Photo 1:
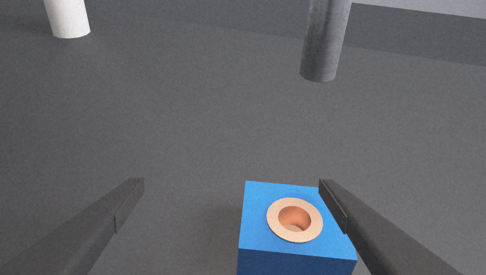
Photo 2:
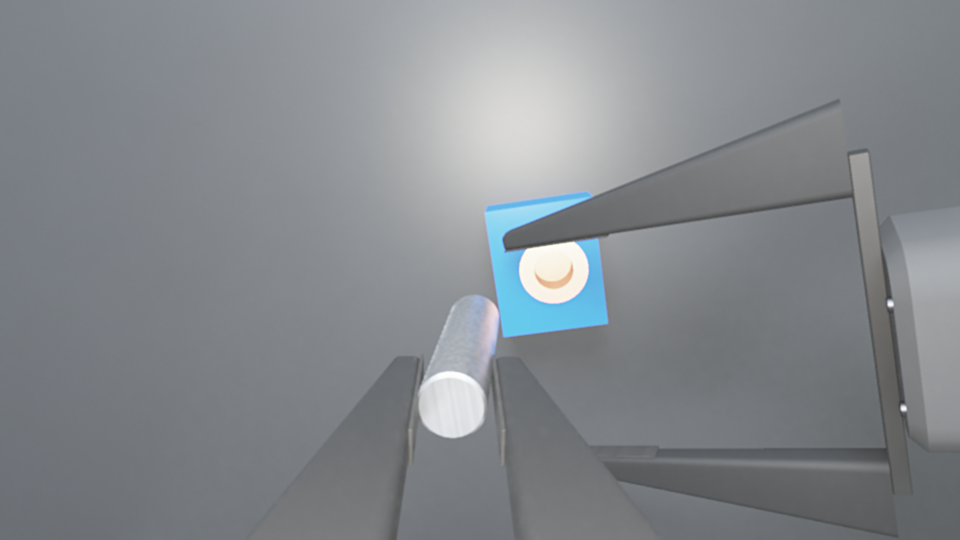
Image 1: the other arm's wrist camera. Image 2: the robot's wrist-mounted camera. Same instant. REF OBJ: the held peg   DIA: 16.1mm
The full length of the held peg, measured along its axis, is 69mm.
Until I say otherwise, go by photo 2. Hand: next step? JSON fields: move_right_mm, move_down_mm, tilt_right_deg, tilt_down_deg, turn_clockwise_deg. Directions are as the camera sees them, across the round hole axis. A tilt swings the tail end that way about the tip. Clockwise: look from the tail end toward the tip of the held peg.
{"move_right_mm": 28.9, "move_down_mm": -2.4, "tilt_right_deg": 1, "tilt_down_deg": -1, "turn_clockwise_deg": 0}
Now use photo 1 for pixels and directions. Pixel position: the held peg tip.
(316, 75)
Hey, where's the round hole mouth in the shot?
(294, 218)
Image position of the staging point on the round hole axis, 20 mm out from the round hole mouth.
(300, 190)
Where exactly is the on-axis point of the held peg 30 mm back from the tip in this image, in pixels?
(329, 7)
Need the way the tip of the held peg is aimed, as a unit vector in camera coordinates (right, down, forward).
[-0.05, 0.81, 0.58]
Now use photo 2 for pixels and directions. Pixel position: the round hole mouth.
(553, 270)
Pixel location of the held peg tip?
(474, 318)
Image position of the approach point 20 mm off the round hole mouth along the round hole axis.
(556, 281)
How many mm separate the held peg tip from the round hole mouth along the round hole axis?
64.6 mm
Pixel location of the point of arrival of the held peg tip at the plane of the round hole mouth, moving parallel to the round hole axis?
(484, 274)
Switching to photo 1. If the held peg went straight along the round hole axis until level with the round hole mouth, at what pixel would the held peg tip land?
(296, 178)
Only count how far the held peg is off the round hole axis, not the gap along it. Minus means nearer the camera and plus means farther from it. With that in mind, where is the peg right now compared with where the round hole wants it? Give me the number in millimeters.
+28.7 mm
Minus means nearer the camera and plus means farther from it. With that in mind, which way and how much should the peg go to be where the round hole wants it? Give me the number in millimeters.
-28.7 mm
